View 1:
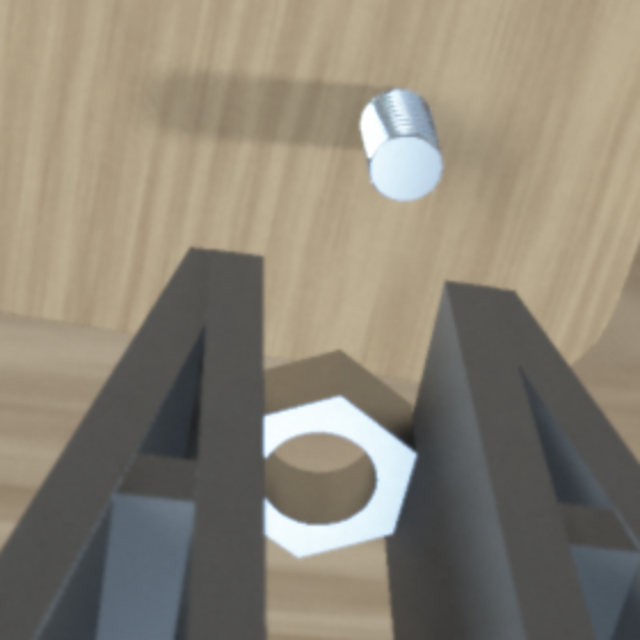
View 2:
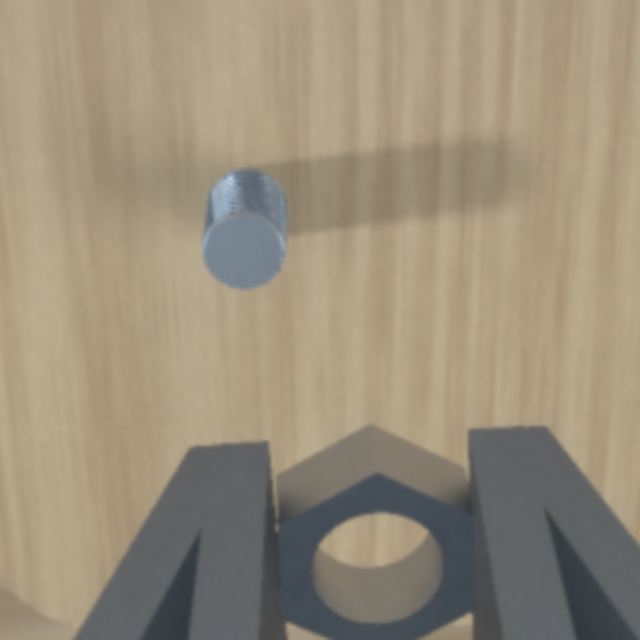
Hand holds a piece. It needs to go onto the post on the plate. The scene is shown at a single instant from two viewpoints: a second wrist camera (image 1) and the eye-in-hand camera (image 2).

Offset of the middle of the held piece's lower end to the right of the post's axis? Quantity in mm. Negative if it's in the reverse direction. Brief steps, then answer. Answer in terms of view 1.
Leading end at (319, 426), post at (405, 168)
Gap along the axis ≈ 36.0 mm
Pushed straight on, it lands at (305, 158)
Its miss has a component of 98.2 px left
Scale that way ≈ 12.93 px/mm
Offset = 98.2 / 12.93 = 7.6 mm
Answer: -7.6
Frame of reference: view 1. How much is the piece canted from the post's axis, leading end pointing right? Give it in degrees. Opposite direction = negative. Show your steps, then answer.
Leading end at (319, 426)
10 mm back along its center line: (317, 535)
If it were straight, that would be at (325, 536)
The difference has a component of 7.2 px left
At about 19.17 px/mm, that's 7.2 / 19.17 = 0.4 mm
Its back end leans asin(0.4 / 10) = 2° that way, so its leading end points right
Answer: +2
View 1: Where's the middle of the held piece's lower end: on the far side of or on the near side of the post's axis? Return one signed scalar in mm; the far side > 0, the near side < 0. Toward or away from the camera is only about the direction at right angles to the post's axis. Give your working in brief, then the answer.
View 1: leading end at (319, 426), post at (405, 168)
View 2: leading end at (370, 514), post at (243, 253)
Let g be the gap along the axis, d the offset away from view 1's camera, and s the offset to the right in view 1
s ≈ -7.6 mm
In view 1 it looks 13.6 mm out along the axis: 0.44 g + 0.9 d + 0.06 s = 13.6
In view 2 it looks 12.7 mm out along the axis: 0.39 g - 0.83 d + 0.4 s = 12.7
Solving: g = 36.1 mm, d = -2.0 mm
Answer: -2.0
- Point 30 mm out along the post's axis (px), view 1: (443, 381)
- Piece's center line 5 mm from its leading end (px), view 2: (377, 568)
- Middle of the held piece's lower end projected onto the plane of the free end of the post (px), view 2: (355, 242)
